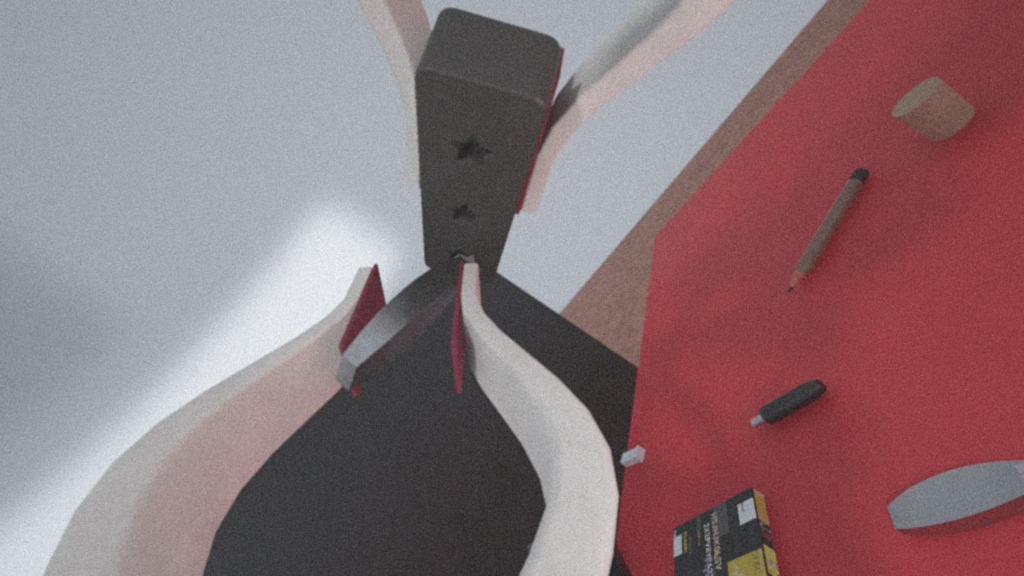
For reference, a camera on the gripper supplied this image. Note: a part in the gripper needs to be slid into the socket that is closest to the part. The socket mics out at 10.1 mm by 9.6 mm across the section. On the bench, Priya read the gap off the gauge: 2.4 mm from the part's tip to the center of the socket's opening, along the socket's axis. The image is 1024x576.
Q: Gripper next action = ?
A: Tilt the part's rear end 21.8° right and 27.9° to the far side, pivoting on its tip. Twist it 6.4° counterclockwise, as seen from its rear end. Shift the part 3.5 mm left and 1.8 mm to the far side. Then slide it straight in.

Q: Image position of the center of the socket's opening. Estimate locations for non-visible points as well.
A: (459, 257)

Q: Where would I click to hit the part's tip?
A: (468, 264)

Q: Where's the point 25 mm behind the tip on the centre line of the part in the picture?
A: (422, 305)

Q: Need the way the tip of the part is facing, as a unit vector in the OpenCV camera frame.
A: [0.44, -0.49, 0.75]

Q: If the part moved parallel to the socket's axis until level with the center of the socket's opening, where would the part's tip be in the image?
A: (470, 257)

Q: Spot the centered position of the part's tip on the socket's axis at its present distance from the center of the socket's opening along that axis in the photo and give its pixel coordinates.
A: (457, 263)
